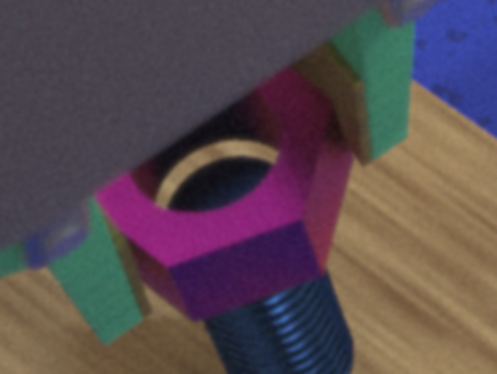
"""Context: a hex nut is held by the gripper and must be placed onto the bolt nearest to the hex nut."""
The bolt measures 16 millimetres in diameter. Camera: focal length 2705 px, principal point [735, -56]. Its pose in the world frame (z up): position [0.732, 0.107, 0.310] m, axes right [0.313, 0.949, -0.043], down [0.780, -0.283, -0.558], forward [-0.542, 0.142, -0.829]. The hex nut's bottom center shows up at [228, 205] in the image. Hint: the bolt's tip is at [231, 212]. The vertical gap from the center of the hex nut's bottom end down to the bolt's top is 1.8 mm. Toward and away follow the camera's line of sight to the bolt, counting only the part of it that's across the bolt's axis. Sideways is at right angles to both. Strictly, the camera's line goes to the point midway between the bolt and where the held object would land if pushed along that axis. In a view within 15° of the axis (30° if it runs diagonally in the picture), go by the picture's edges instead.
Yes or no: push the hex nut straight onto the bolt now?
Yes. It's lined up and straight, so slide it straight on.
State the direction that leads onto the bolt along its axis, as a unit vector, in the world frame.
[0.00, 0.00, -1.00]
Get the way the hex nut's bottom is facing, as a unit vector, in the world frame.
[0.00, 0.00, -1.00]
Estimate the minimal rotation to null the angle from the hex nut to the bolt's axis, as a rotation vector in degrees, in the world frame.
[0, 0, 0]
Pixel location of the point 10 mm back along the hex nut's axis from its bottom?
[210, 161]
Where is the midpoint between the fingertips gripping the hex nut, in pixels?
[218, 184]
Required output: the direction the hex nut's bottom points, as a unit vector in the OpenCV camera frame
[0.04, 0.56, 0.83]
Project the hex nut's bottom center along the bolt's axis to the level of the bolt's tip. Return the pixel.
[231, 212]
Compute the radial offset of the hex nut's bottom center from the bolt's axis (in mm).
0
